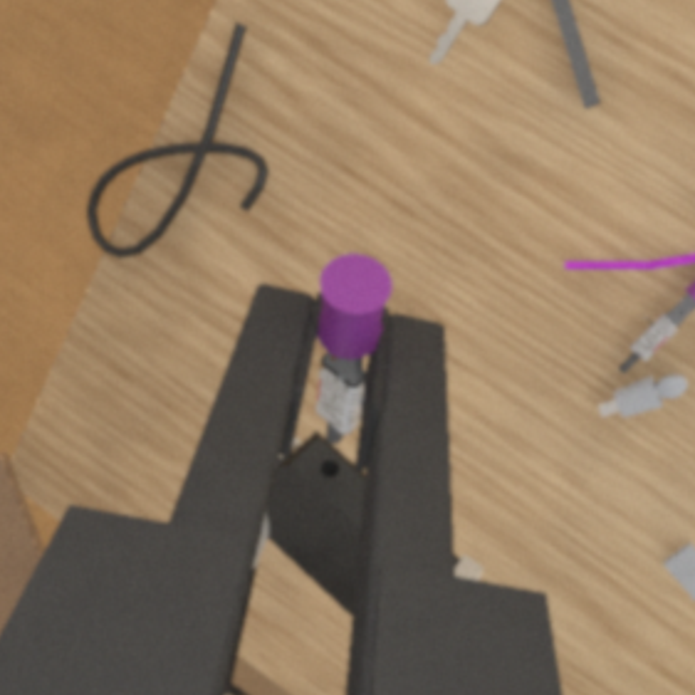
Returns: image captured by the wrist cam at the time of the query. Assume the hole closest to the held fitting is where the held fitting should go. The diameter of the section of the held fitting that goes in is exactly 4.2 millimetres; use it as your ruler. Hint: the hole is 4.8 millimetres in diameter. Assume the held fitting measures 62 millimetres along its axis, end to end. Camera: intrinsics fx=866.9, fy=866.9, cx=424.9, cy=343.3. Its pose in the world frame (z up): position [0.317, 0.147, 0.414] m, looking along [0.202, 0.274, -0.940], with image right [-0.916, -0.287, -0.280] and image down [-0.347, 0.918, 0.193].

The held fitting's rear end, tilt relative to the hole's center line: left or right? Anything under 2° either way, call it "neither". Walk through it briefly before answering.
Tip at [334, 437]
50 mm back along its center line: [350, 322]
If it were straight, that would be at [369, 325]
The difference has a component of 19.3 px left
At about 5.59 px/mm, that's 19.3 / 5.59 = 3.5 mm
Its rear end leans asin(3.5 / 50) = 4° that way, so its tip points right
Answer: Left
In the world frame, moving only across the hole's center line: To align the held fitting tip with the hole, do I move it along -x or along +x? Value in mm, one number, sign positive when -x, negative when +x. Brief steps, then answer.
Move right ≈ 1.4 mm, along [-0.96, 0.03, -0.27]
Move to the far side ≈ 0.1 mm, along [0.18, -0.66, -0.73]
x: 1.4 × -0.96 + 0.1 × 0.18 = -1.3 mm
Answer: +1.3
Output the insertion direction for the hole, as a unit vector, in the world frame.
[0.20, 0.75, -0.64]
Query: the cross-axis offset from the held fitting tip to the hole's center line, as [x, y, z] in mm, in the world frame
[-1.3, -0.1, -0.5]
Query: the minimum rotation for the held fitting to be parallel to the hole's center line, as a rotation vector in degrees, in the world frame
[1, -3, -3]
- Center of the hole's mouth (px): [330, 468]
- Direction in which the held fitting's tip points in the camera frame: [-0.15, 0.50, 0.85]
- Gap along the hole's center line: 18.2 mm
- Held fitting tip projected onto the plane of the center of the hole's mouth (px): [324, 467]
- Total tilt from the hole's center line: 4°
